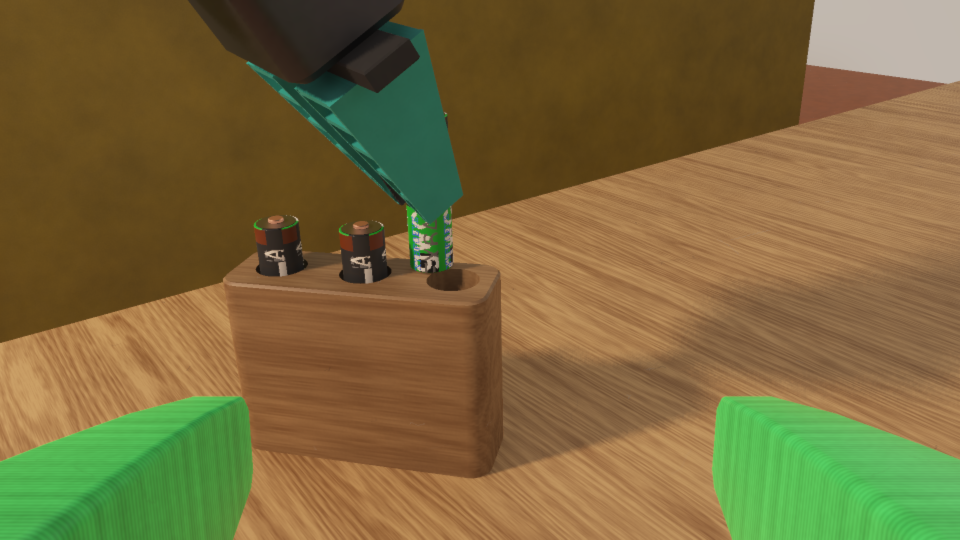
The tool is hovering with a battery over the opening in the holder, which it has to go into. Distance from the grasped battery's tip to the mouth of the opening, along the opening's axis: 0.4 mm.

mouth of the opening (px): [453, 279]
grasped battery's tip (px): [432, 265]
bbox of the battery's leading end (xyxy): [410, 256, 453, 273]
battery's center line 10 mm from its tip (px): [430, 236]
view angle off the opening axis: 66 degrees
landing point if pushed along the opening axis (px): [432, 266]
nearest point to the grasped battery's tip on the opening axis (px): [453, 278]

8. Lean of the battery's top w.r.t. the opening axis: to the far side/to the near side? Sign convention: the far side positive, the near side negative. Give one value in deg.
1

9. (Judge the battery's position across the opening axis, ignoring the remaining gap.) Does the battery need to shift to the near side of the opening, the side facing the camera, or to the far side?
near

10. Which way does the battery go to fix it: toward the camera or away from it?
Toward the camera, 11.7 mm.

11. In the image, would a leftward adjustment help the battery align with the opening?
No

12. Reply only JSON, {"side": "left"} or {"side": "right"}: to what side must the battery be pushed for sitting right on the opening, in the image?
{"side": "right"}
